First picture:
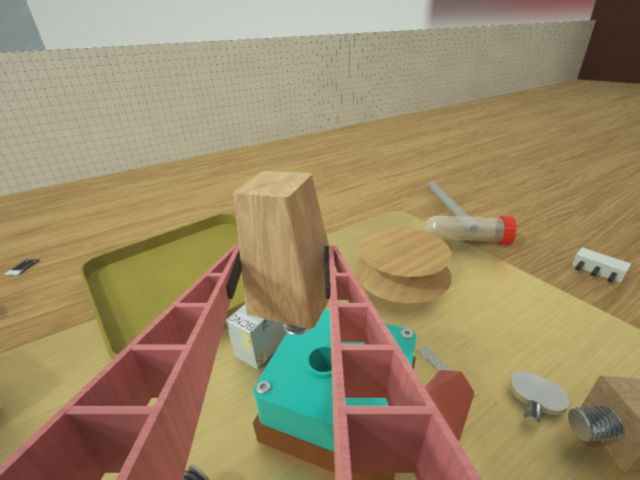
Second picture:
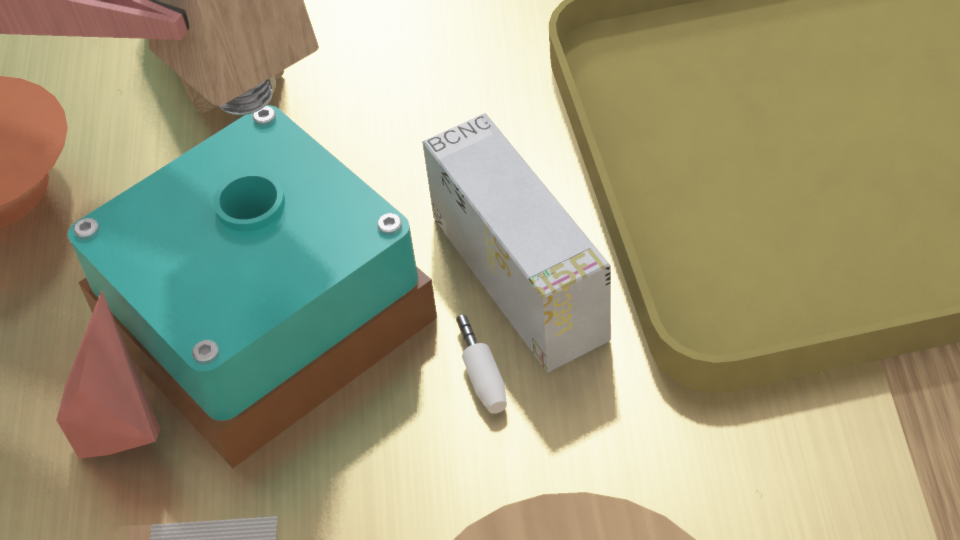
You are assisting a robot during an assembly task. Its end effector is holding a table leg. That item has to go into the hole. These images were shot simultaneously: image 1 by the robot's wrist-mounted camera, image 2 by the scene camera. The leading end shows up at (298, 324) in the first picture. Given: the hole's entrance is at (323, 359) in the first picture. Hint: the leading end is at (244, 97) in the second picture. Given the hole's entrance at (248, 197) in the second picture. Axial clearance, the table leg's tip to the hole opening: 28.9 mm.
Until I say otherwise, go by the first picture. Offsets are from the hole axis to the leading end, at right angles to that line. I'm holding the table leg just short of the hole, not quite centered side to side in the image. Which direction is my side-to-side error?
Leftward.
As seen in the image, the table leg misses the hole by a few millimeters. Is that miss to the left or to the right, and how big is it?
To the left, 11 mm
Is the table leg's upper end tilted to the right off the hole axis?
No
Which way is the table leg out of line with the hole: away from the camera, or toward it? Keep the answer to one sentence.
It is out of line toward the camera.
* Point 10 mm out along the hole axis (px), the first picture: (323, 346)
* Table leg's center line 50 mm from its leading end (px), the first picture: (283, 238)
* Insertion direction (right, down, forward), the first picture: [0.04, 0.85, 0.52]
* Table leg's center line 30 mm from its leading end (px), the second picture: (225, 10)
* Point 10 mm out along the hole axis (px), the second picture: (241, 173)
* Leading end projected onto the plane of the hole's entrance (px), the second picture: (264, 168)
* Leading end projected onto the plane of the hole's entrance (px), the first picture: (302, 362)
